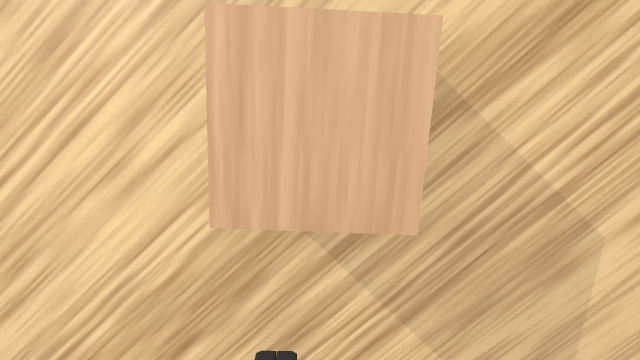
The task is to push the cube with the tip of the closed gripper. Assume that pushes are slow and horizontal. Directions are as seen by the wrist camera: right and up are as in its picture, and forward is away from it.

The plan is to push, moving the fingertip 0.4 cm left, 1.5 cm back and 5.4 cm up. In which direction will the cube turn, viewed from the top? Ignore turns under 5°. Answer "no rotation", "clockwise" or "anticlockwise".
clockwise
